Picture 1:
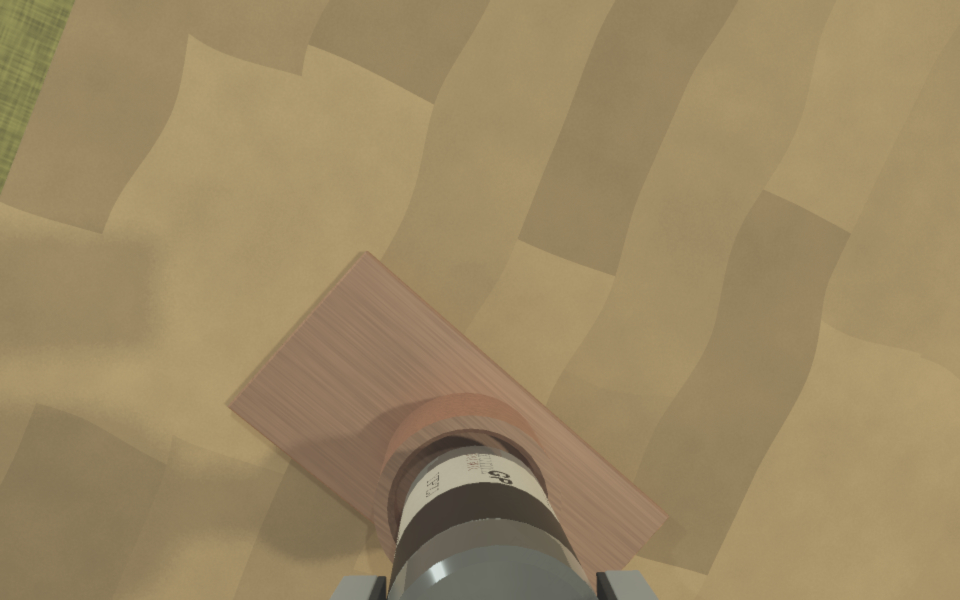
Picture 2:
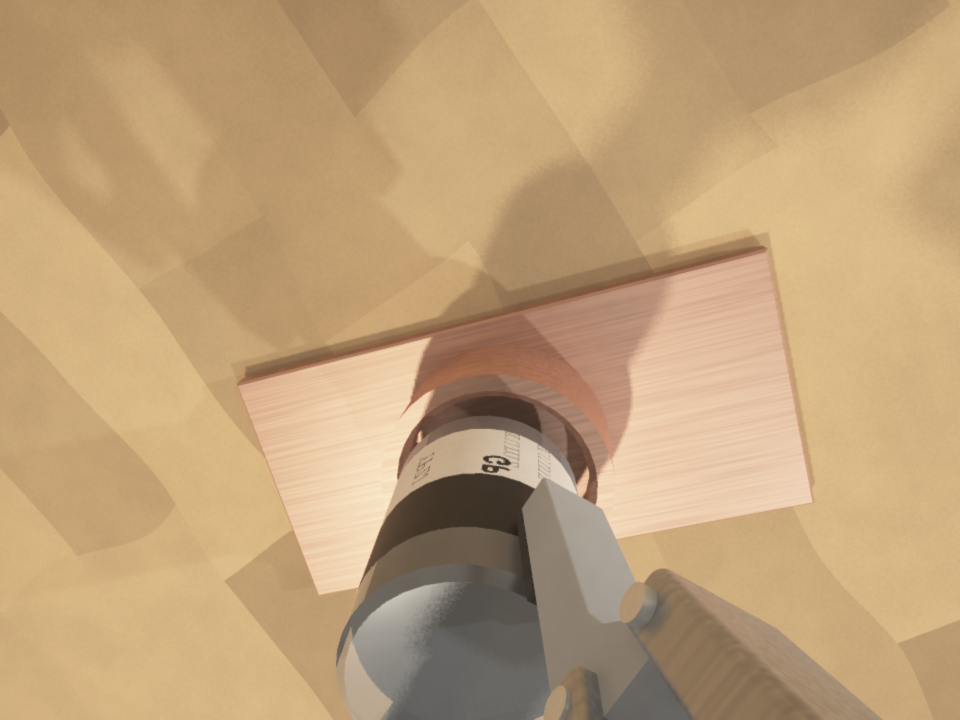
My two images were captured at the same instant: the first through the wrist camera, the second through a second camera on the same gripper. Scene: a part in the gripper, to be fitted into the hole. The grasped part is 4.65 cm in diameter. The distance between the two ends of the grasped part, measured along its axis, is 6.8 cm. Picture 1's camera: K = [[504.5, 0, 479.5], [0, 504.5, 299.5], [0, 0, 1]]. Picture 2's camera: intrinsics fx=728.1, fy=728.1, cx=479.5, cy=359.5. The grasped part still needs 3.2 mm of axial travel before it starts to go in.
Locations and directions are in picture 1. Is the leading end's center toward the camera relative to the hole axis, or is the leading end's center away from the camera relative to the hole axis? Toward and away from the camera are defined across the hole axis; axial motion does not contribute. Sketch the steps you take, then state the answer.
Picture 1: leading end at [475, 515], hole at [468, 507]
Picture 2: leading end at [487, 495], hole at [495, 486]
Let g be the gap along the axis, d the offset away from picture 1's camera, and s the offset to the right in picture 1
s ≈ 1.7 mm
In picture 1 it looks 2.5 mm out along the axis: 0.45 g + 0.89 d - 0.01 s = 2.5
In picture 2 it looks 2.7 mm out along the axis: 0.45 g - 0.21 d + 0.87 s = 2.7
Solving: g = 3.3 mm, d = 1.2 mm
Answer: Away

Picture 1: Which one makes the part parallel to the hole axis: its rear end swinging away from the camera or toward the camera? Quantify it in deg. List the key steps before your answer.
If it were straight, the part would be seen about 28° from end-on
It's seen about 24° from end-on
Its rear end leans 28 - 24 = 4° toward the camera, so its leading end points away from the camera
Answer: Away, 4°
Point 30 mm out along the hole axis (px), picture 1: [475, 561]
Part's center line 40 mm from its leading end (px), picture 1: [485, 586]
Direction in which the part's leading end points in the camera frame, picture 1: [-0.07, -0.01, 1.00]
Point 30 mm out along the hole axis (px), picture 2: [482, 546]
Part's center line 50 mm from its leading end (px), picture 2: [473, 619]
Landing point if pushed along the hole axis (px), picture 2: [489, 489]
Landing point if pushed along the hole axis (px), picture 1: [474, 510]
